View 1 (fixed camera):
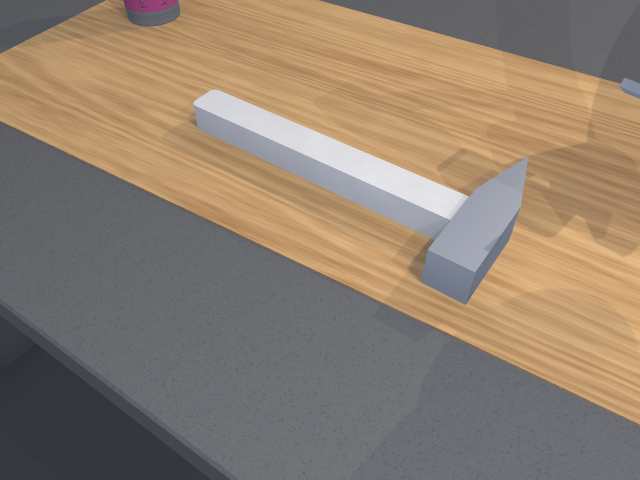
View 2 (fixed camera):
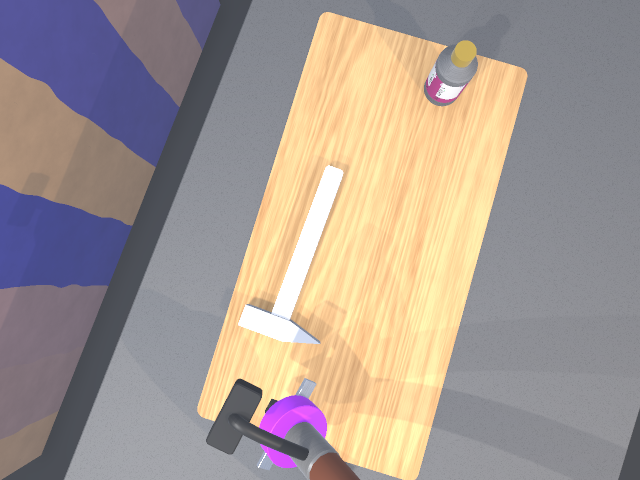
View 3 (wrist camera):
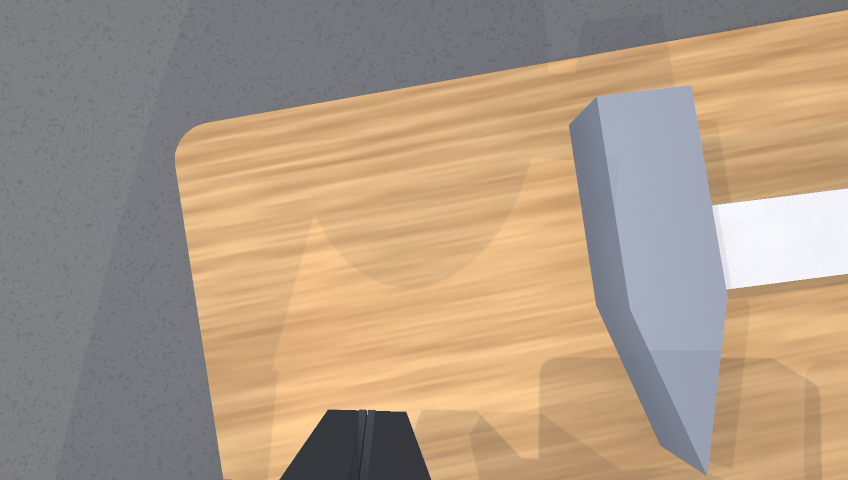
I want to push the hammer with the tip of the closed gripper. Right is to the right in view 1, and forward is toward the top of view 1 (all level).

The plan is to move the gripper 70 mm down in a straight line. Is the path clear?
No.
